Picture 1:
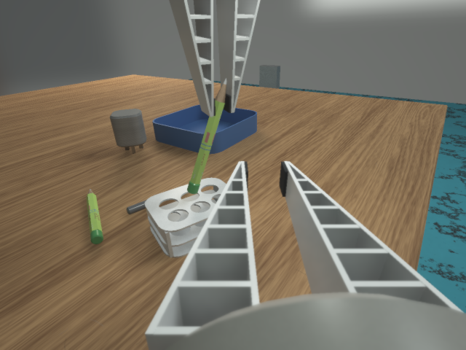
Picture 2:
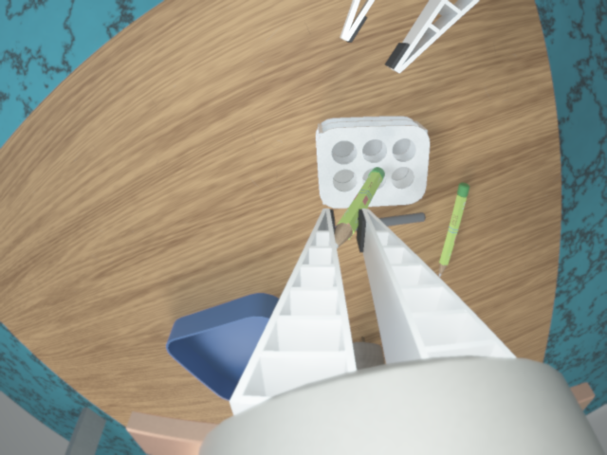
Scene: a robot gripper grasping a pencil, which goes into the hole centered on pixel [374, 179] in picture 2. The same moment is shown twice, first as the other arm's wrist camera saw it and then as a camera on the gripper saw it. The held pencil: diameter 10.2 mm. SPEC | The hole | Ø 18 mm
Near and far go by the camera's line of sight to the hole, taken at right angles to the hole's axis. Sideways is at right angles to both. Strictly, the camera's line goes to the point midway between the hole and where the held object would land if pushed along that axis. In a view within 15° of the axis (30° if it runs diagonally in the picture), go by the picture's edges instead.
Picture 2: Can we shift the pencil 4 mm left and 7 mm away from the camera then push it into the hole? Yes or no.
No. Swing the pencil's back end 18 deg right and 13 deg away from the camera, pivoting on its leading end. Then make that move, and guide it straight in.

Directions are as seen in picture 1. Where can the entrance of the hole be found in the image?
(190, 196)

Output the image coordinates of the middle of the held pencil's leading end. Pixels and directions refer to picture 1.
(192, 191)

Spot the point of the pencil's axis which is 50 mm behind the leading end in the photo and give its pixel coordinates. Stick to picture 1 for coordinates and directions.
(207, 140)

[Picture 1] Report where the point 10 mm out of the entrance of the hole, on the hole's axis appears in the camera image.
(188, 187)

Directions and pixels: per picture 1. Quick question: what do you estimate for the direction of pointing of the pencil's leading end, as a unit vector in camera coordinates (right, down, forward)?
[-0.31, 0.90, 0.31]

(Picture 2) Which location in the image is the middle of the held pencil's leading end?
(378, 173)

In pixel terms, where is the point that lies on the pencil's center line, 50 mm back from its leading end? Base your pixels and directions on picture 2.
(361, 202)

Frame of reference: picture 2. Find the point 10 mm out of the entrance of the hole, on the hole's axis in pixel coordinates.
(376, 185)

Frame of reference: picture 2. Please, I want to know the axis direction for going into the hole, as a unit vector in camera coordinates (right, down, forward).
[0.00, -0.53, 0.85]

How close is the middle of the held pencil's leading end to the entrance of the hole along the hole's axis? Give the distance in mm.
9 mm

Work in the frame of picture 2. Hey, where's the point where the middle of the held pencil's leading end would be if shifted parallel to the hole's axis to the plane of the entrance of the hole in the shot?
(375, 168)

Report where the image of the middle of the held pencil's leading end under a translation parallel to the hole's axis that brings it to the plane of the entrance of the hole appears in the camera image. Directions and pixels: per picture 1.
(193, 200)

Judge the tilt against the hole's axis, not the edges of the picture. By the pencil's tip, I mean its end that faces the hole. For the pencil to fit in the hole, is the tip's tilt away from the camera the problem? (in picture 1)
No

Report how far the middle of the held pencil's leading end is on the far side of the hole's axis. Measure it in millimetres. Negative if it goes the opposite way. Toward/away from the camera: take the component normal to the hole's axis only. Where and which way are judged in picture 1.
-8

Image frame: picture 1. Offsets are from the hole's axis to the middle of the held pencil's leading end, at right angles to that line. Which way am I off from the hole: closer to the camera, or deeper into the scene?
Closer to the camera.
